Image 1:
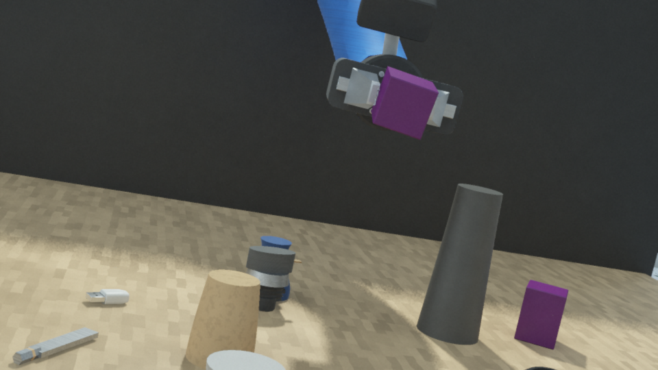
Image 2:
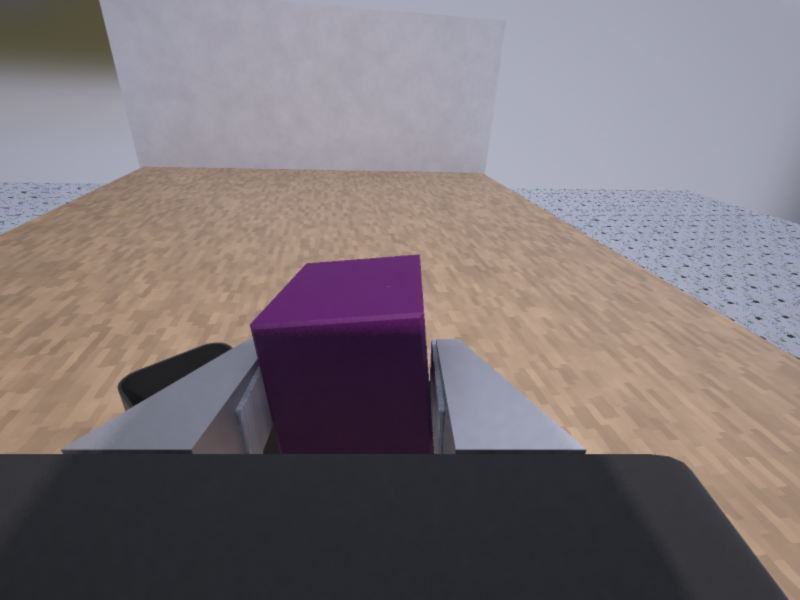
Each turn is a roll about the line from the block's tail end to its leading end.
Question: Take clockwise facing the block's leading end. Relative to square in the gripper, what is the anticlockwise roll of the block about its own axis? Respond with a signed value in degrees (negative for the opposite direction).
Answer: -5

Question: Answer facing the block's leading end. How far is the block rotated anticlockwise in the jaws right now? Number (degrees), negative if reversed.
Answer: -5

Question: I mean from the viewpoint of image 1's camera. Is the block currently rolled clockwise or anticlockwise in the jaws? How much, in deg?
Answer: Clockwise, 5°
